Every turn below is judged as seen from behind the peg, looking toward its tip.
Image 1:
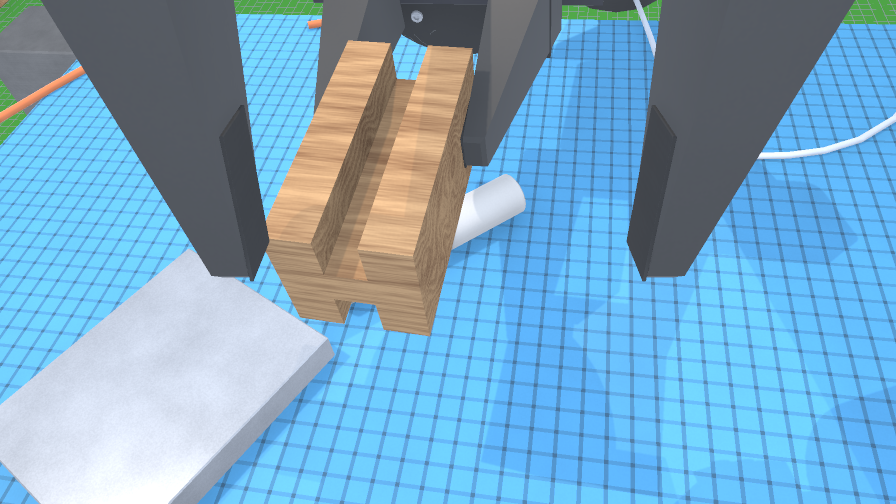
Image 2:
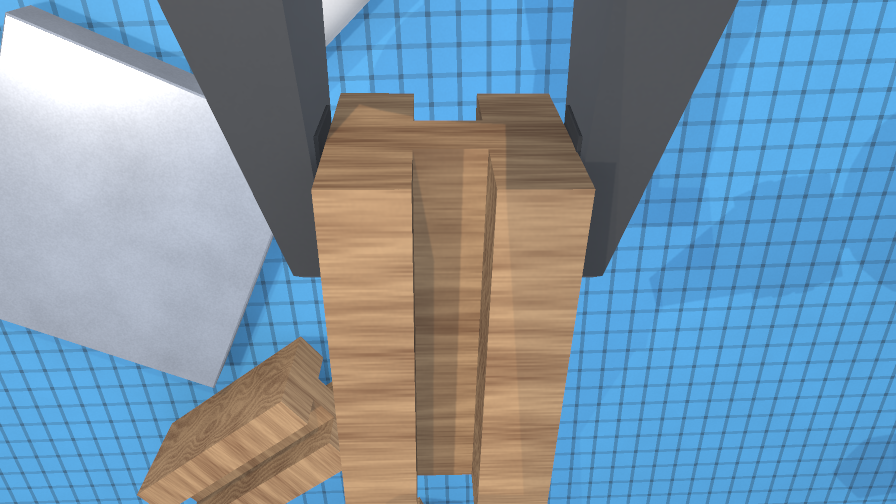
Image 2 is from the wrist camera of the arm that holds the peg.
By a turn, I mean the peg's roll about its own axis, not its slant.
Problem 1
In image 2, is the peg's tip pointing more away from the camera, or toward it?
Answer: Away

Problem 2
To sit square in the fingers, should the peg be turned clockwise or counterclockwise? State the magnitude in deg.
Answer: Clockwise, 2°
